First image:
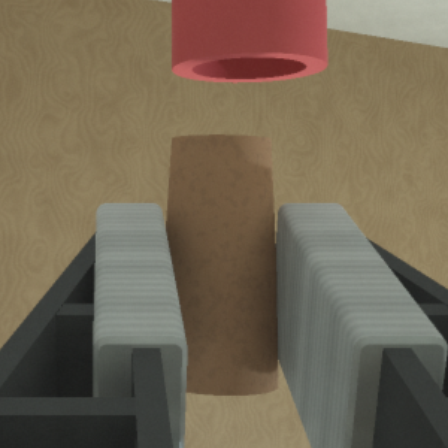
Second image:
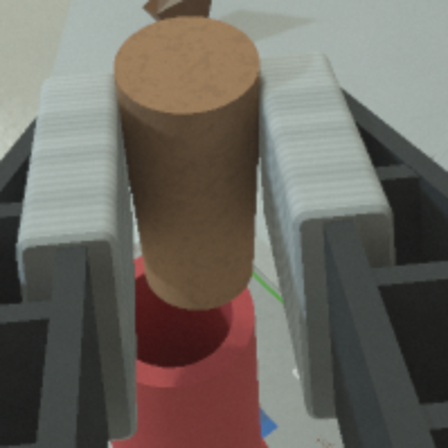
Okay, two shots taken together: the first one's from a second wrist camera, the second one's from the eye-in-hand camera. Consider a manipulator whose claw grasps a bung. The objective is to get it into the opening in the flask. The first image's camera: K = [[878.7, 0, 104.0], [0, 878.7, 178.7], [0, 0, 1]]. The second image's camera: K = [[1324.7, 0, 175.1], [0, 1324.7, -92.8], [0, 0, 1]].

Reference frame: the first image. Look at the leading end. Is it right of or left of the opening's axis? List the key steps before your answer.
Leading end at (221,138), opening at (248,68)
Gap along the axis ≈ 9.0 mm
Pushed straight in, it lands at (220,68)
Its miss has a component of 28.2 px left
Scale that way ≈ 7.94 px/mm
Offset = 28.2 / 7.94 = 3.6 mm
Final answer: left
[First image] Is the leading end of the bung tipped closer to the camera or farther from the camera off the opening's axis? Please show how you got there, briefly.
If it were straight, the bung would be seen about 84° from end-on
It's seen about 85° from end-on
Its back end leans 85 - 84 = 1° farther from the camera, so its leading end points closer to the camera
Final answer: closer
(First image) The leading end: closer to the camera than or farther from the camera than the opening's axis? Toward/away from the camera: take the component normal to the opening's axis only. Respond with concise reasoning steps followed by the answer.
The first image: leading end at (221,138), opening at (248,68)
The second image: leading end at (199,265), opening at (172,314)
Let g be the gap along the axis, d the offset away from the first image's camera, and s the offset to the right in the first image
s ≈ -3.6 mm
In the first image it looks 8.7 mm out along the axis: 0.98 g + 0.19 d = 8.7
In the second image it looks 5.0 mm out along the axis: 0.6 g + 0.79 d - 0.1 s = 5.0
Solving: g = 9.1 mm, d = -1.0 mm
Final answer: closer
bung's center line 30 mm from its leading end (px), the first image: (218,377)
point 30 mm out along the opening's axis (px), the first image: (251,305)
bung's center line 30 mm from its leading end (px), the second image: (186,67)
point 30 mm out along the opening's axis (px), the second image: (153,138)
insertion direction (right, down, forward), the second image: [0.07, 0.80, 0.59]
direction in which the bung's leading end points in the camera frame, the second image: [0.05, 0.83, 0.56]
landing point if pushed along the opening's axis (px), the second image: (203,314)
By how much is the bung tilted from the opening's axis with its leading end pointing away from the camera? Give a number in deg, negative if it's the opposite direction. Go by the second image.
-2
